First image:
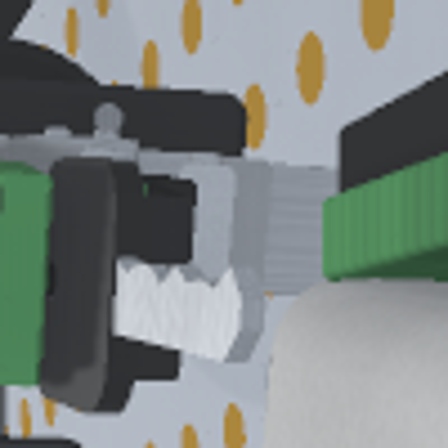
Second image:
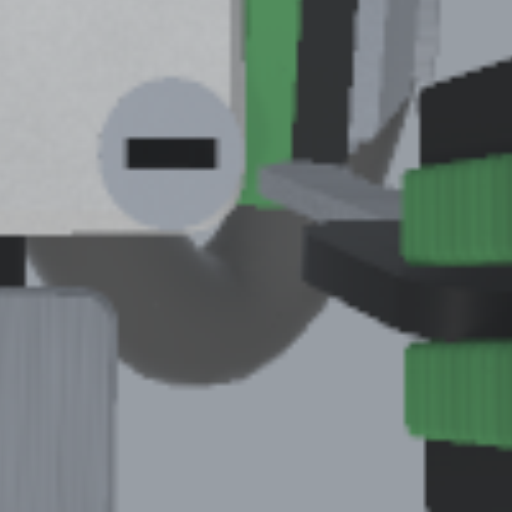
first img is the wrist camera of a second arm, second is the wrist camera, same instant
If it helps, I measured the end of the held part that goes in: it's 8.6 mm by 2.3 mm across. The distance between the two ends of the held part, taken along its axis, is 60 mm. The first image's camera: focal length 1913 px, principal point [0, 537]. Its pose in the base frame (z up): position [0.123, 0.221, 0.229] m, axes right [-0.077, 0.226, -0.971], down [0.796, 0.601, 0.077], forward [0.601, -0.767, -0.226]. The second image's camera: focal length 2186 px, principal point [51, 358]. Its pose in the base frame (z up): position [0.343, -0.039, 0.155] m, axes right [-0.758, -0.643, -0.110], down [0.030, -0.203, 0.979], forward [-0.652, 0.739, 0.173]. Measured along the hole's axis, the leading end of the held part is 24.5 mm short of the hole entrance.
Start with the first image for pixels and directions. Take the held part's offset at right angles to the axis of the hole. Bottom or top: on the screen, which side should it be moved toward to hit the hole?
bottom
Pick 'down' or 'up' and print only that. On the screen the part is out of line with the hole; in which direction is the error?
up
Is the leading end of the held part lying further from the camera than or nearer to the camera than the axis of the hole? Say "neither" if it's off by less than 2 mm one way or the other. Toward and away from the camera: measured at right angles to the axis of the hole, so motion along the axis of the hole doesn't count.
nearer
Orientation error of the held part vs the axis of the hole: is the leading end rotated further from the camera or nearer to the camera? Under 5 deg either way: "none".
further
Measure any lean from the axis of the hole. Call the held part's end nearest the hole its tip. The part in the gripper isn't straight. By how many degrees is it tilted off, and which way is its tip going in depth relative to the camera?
6°, tip away from the camera
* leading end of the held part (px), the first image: [252, 315]
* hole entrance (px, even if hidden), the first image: [359, 387]
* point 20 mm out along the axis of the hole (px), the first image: [283, 357]
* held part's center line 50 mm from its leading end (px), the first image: [77, 282]
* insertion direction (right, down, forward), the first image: [0.14, 0.20, -0.97]
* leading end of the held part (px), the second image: [294, 175]
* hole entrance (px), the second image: [171, 154]
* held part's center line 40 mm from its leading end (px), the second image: [494, 257]
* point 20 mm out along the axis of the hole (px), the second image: [243, 155]
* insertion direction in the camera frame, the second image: [-0.26, -0.10, 0.96]
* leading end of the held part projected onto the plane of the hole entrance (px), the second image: [201, 171]
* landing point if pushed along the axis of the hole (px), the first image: [341, 345]
